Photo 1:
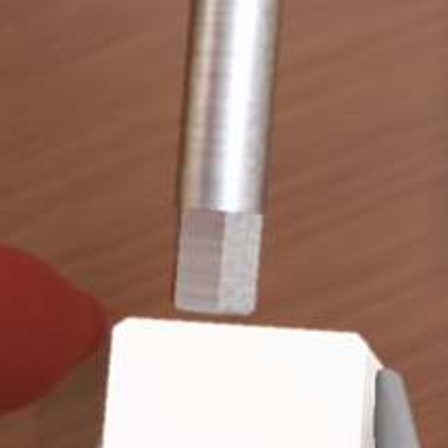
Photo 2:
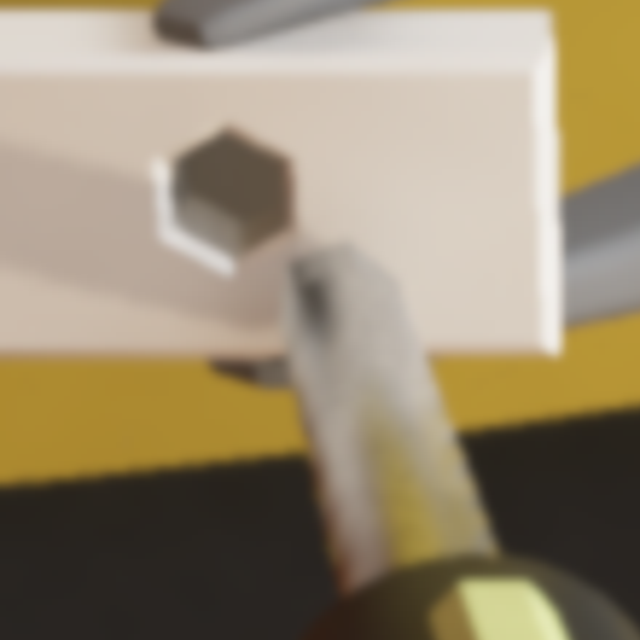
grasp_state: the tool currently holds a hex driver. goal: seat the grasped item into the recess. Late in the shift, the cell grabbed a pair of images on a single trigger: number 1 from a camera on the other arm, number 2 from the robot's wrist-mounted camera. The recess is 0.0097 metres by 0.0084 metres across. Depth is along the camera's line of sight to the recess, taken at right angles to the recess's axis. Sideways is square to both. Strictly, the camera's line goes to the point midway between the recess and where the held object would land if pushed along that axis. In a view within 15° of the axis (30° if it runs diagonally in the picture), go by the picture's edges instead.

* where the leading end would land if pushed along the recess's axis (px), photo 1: [209, 334]
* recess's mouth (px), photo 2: [227, 198]
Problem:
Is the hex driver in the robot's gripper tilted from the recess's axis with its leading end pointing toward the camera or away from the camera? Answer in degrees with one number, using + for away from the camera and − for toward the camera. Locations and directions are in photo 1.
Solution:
9
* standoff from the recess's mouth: 0.002 m
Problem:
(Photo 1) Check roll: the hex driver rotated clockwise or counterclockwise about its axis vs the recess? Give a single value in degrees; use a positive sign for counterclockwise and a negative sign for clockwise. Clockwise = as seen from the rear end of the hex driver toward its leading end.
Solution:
-11
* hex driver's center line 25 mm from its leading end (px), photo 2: [366, 397]
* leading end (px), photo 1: [211, 310]
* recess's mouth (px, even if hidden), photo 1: [284, 343]
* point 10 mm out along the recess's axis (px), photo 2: [212, 236]
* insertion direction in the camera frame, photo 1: [-0.07, 0.99, -0.08]
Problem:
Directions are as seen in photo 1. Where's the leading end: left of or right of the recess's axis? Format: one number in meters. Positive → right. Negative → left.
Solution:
-0.008
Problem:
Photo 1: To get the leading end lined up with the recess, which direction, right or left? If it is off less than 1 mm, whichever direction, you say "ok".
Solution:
right
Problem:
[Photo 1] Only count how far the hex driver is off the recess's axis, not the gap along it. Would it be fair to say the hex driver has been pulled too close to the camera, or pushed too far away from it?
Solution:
pulled
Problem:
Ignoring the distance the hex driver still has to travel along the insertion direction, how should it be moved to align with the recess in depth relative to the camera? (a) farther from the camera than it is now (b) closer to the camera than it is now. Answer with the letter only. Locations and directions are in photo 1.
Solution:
a
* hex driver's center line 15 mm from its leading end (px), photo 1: [223, 160]
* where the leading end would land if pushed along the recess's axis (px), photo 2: [339, 289]
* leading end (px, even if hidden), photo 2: [337, 298]
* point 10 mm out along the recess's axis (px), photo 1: [291, 251]
